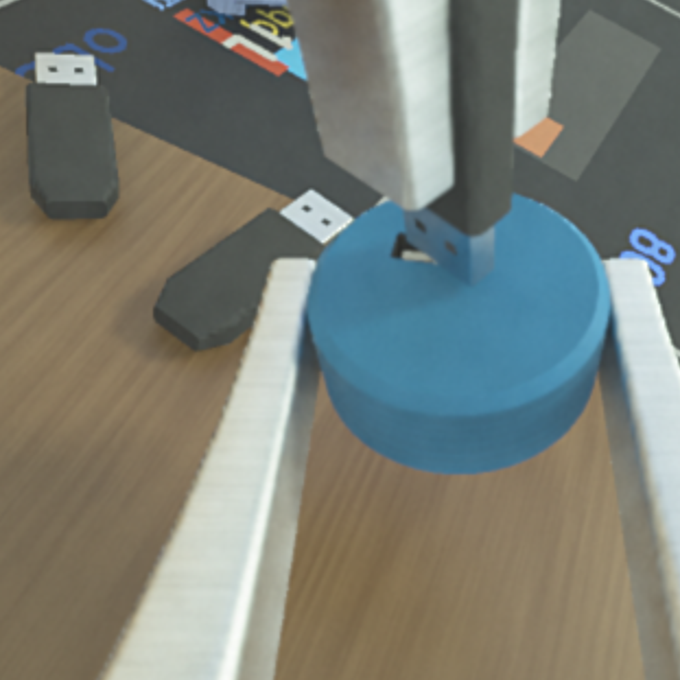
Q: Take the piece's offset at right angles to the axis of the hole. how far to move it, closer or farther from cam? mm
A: farther, 2.1 mm
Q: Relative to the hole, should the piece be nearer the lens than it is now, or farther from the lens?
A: Farther
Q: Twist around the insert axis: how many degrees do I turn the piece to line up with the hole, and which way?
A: 34°, counterclockwise
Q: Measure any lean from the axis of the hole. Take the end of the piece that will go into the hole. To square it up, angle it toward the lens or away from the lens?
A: Toward the lens
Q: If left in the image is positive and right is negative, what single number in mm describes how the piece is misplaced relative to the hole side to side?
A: -1.4 mm
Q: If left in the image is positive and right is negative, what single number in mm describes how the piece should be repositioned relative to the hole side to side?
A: +1.4 mm
